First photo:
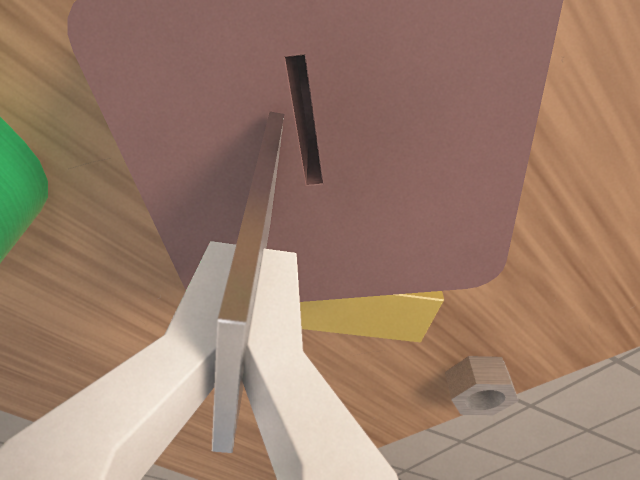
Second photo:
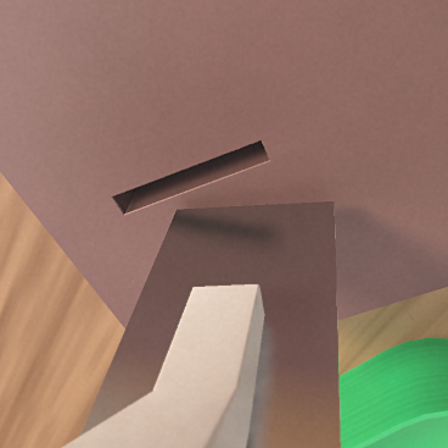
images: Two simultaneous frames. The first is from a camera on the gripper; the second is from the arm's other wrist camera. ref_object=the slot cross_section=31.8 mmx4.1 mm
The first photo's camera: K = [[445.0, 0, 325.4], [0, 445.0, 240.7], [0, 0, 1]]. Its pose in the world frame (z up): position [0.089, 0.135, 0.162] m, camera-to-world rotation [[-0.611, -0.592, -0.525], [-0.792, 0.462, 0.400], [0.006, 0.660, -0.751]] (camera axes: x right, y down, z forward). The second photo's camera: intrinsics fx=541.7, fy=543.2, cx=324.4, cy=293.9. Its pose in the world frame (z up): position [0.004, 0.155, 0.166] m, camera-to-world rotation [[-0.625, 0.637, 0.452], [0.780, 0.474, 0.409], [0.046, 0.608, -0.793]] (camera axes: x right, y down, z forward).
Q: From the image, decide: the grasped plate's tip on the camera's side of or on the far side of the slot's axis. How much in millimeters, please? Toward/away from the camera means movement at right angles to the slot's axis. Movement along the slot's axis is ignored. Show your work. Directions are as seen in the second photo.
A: The second photo: tip at (256, 212), slot at (190, 179)
The first photo: tip at (270, 173), slot at (305, 127)
Let g be the gap along the axis, d the offset away from the second photo's camera, and s the offset to the right in the second photo
s ≈ 13.7 mm
In the second photo it looks 1.4 mm out along the axis: 0.46 g + 0.88 d - 0.12 s = 1.4
In the first photo it looks 11.4 mm out along the axis: 0.45 g - 0.39 d + 0.8 s = 11.4
Solving: g = 2.7 mm, d = 2.0 mm
Final answer: far side, 2.0 mm
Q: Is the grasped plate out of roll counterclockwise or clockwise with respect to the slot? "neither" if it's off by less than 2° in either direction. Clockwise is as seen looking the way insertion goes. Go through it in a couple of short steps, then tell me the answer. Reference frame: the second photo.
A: Across its tip, its midline runs from (178, 216) to (334, 208)
Matched to the slot, that would run from (186, 234) to (329, 187)
So it's rolled about 17° clockwise
Final answer: clockwise
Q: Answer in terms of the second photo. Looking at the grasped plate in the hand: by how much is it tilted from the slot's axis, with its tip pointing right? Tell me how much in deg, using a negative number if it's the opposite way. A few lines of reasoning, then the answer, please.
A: Tip at (256, 212)
20 mm back along its center line: (244, 271)
If it were straight, that would be at (249, 270)
The difference has a component of 4.6 px left
At about 5.98 px/mm, that's 4.6 / 5.98 = 0.8 mm
Its back end leans asin(0.8 / 20) = 2° that way, so its tip points right
Final answer: 2
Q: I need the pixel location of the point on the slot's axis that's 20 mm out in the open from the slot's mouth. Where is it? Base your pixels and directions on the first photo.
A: (302, 174)
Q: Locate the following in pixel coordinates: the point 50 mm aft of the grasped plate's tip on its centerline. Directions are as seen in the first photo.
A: (237, 338)
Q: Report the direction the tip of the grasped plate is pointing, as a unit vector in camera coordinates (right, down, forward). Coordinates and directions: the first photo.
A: [0.00, -0.62, 0.78]
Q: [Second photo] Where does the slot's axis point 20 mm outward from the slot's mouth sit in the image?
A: (171, 232)
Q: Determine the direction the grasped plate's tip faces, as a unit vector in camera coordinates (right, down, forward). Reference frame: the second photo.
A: [0.00, -0.62, 0.78]
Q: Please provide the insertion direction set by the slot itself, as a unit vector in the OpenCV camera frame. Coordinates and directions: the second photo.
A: [-0.05, -0.61, 0.79]
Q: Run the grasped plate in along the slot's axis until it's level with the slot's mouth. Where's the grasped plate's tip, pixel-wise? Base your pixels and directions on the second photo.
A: (256, 205)
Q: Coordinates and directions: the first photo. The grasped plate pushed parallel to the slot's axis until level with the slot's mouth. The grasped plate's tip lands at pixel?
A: (270, 167)
